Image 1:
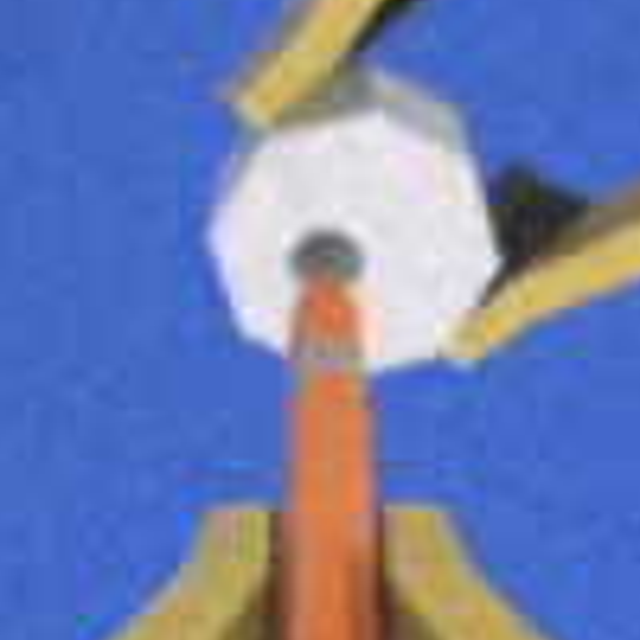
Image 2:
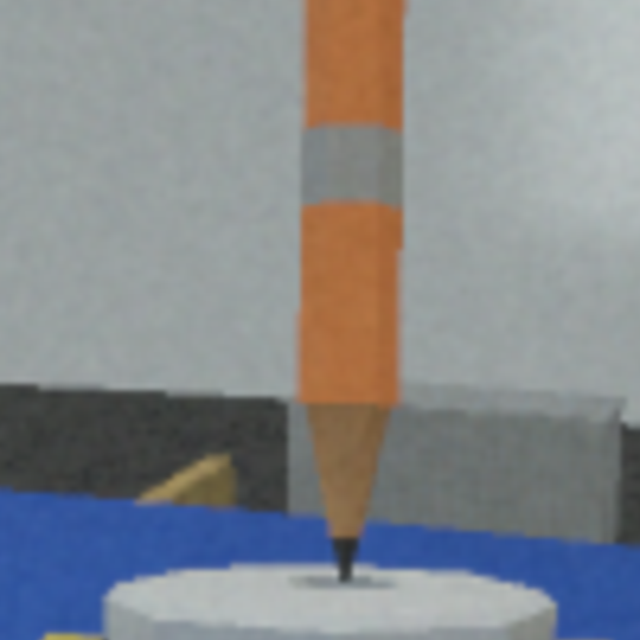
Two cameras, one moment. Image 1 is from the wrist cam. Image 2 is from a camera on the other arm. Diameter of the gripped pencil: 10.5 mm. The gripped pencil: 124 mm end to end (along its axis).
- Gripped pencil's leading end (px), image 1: [326, 263]
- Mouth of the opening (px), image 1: [326, 262]
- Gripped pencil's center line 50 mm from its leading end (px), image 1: [325, 409]
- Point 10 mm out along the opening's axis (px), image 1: [326, 287]
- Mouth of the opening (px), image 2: [344, 582]
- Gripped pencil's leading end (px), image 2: [344, 581]
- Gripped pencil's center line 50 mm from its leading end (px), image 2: [353, 106]
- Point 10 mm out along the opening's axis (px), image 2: [346, 487]
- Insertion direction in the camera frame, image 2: [-0.02, 0.99, 0.15]
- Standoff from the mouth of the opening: 0.1 mm
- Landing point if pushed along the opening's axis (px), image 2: [344, 582]
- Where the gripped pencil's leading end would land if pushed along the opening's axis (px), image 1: [326, 262]
